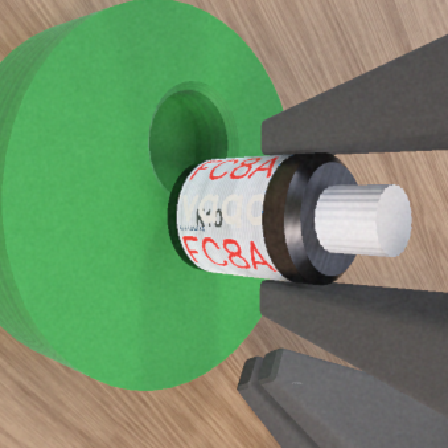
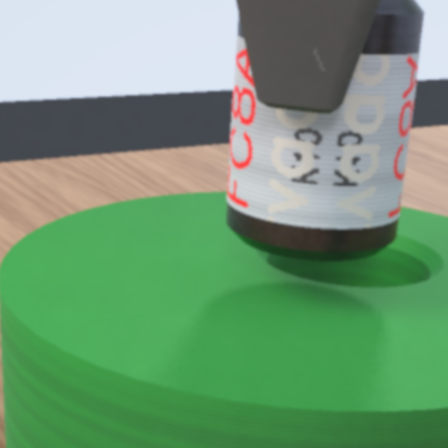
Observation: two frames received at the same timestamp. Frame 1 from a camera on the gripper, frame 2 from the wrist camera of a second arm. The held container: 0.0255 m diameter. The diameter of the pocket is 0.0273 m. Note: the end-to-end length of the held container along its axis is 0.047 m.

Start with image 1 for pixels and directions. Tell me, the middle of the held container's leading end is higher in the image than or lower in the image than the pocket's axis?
lower
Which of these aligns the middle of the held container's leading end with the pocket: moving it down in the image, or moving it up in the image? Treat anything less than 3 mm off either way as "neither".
up
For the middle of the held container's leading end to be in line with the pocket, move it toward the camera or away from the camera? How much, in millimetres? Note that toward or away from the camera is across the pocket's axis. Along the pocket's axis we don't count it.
away, 4.6 mm
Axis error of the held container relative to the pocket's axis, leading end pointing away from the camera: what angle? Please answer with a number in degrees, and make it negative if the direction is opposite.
-0.1
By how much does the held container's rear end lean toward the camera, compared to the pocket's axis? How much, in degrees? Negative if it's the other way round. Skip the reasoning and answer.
-0.1
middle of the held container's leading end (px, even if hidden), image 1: x=201, y=215
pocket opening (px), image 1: x=196, y=144
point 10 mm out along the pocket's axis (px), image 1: x=226, y=143
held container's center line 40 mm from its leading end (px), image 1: x=355, y=219
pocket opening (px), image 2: x=349, y=254
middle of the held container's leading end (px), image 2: x=310, y=239
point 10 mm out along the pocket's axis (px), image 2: x=355, y=195
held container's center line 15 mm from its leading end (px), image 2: x=319, y=138
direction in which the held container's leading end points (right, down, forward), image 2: [-0.08, 0.91, 0.40]
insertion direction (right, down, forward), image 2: [-0.08, 0.90, 0.44]
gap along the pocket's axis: 7.1 mm
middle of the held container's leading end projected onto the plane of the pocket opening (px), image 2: x=306, y=284
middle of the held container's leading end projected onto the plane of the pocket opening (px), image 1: x=181, y=213
